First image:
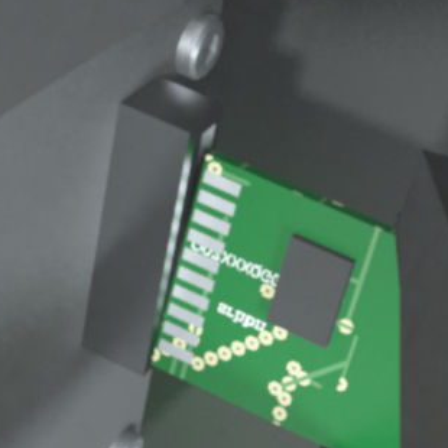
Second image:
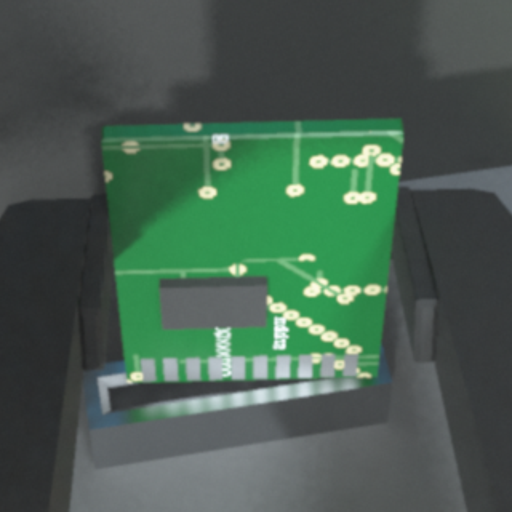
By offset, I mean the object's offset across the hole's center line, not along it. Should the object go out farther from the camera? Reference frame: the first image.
No
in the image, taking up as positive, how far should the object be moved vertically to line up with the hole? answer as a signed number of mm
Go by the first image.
+1.3 mm
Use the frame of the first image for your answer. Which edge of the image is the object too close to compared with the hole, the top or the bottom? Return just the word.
bottom
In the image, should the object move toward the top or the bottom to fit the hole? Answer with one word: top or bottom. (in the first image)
top
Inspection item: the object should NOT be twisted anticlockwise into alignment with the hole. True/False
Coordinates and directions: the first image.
False
